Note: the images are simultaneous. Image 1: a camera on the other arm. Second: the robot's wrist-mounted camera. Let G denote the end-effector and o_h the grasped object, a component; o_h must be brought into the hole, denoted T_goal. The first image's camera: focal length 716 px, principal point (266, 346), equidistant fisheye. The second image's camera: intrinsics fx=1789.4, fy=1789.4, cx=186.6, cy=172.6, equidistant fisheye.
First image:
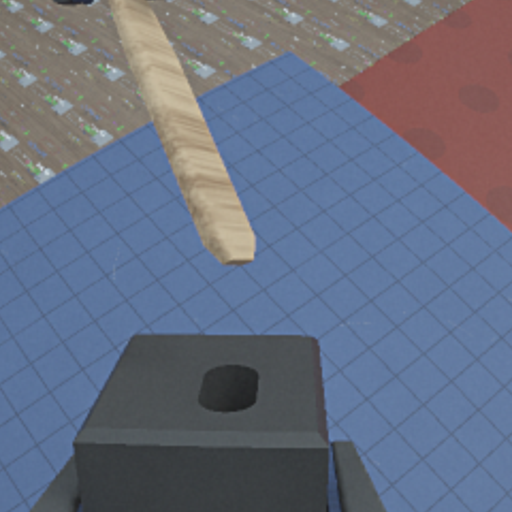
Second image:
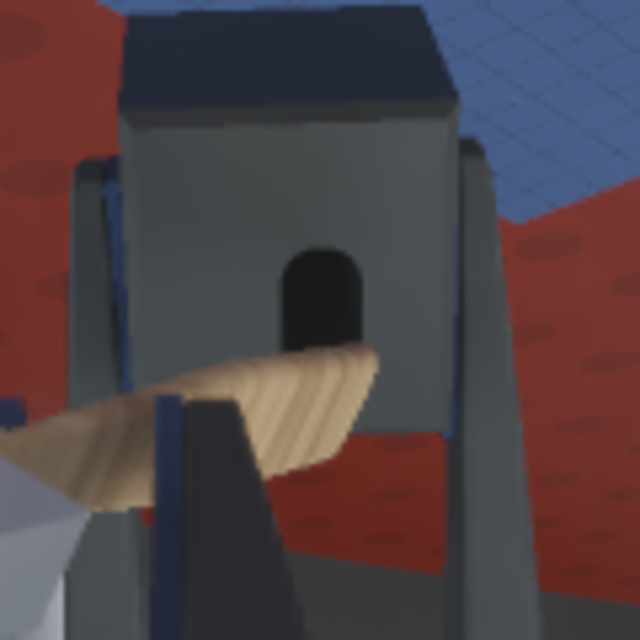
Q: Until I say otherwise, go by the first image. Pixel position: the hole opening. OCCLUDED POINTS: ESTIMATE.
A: (229, 387)
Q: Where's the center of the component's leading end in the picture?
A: (239, 262)
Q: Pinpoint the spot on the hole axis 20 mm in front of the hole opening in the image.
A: (227, 277)
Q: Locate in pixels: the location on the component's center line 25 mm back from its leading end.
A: (185, 134)
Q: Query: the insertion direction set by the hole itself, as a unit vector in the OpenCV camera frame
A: [0.00, 0.93, 0.37]
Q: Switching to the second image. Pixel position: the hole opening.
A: (321, 319)
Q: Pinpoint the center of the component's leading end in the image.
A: (352, 399)
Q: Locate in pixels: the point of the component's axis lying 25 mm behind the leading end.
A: (270, 417)
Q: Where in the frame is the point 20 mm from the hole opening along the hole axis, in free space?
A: (333, 401)
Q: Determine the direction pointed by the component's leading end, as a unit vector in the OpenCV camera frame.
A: [0.41, 0.04, 0.91]
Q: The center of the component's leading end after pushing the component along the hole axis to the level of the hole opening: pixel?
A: (336, 308)
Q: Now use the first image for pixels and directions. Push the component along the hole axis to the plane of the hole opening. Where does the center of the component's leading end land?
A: (240, 383)
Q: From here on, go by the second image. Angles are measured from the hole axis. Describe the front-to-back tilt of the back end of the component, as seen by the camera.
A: Leaning toward the camera
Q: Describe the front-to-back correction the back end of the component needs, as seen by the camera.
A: Leaning away from the camera
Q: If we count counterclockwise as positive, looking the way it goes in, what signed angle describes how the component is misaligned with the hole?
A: -22°
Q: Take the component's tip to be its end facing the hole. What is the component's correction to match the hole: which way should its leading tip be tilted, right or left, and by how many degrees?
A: Left, 20 degrees
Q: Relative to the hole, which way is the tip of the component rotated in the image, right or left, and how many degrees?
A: Right, 20 degrees
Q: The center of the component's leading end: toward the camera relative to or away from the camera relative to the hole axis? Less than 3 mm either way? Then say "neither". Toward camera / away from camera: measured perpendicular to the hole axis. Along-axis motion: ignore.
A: neither
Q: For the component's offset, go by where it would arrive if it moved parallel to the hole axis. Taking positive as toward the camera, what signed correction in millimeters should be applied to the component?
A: -1.2 mm
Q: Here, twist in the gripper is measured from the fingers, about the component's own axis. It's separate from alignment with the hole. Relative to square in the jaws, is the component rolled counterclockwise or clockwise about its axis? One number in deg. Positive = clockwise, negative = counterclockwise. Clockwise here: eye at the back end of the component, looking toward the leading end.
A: 28
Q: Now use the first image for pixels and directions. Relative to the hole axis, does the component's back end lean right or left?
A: Left
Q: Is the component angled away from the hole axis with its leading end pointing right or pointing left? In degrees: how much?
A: 21° right
